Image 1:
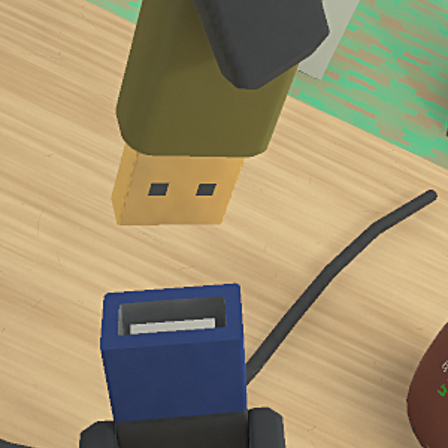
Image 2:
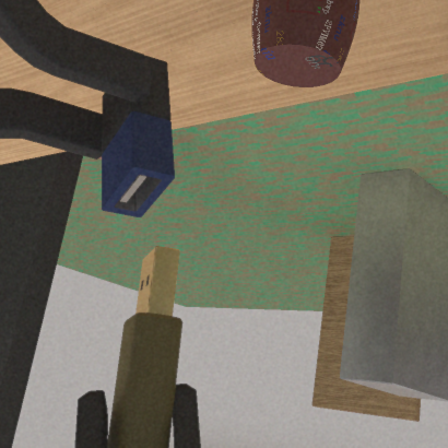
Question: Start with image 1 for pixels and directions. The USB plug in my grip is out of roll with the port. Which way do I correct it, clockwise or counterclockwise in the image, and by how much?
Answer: Clockwise, by 12°.
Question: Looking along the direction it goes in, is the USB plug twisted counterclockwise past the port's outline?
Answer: Yes.
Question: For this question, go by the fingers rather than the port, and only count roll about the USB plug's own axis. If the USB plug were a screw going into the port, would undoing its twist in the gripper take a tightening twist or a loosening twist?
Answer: It would take a loosening twist of 14 degrees.
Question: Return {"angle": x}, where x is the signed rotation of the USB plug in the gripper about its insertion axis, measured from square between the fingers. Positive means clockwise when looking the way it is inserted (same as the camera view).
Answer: {"angle": 14}
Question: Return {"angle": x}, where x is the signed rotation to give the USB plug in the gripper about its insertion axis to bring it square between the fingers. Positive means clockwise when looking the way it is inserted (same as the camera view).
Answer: {"angle": -14}
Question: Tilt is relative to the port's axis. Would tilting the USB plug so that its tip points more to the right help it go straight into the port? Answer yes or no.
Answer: yes
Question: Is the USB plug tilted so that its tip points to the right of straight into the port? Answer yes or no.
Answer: no
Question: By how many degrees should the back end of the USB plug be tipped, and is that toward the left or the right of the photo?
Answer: 17°, toward the left.
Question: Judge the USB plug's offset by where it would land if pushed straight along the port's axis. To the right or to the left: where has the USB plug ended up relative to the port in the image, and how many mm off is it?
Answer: To the right, 0.6 mm
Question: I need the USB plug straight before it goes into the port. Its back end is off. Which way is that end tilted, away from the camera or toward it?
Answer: Toward the camera.
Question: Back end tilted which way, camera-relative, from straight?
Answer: Toward the camera.
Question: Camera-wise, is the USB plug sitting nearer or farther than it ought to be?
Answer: farther
